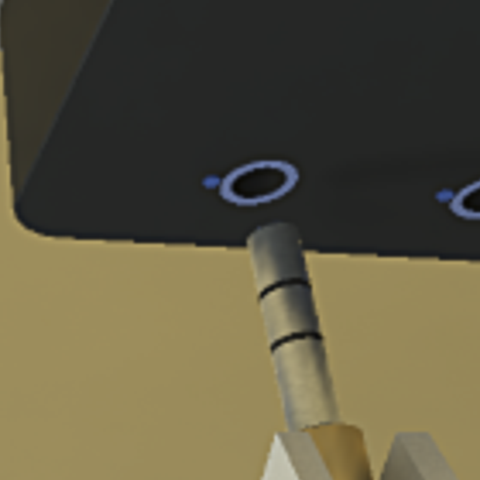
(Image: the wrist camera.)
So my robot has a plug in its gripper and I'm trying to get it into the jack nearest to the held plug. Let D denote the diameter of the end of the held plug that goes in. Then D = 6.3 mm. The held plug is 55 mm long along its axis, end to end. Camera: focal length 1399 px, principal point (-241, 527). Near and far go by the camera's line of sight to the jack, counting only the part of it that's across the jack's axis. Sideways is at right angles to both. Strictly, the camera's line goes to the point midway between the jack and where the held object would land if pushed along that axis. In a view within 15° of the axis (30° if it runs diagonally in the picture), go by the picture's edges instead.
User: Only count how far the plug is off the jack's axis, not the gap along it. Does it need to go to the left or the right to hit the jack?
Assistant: left

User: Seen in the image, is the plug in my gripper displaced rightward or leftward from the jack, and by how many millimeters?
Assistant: Rightward, 0.6 mm

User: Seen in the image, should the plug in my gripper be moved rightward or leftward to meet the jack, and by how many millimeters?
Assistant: Leftward, 0.6 mm

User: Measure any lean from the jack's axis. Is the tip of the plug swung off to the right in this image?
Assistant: No.
